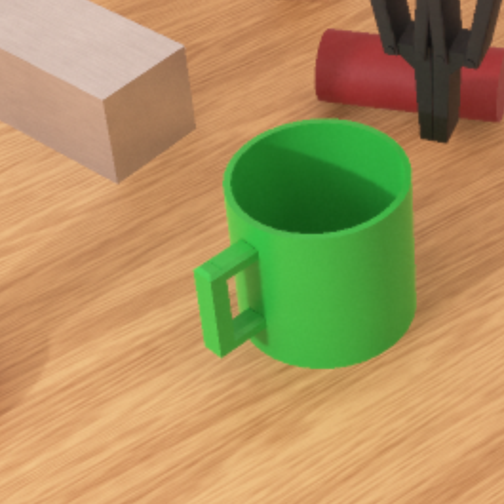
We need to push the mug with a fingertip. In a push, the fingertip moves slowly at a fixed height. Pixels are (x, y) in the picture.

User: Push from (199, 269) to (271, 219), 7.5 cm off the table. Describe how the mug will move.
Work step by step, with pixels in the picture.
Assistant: In the picture, it goes mostly right.
The center of mass is at (315, 259). Projected to the push's height, it's at (309, 194).
The push's line passes through the center of mass.
Pushing right, through the center of mass, slides it with almost no turn.
Answer: It slides along with almost no turn.
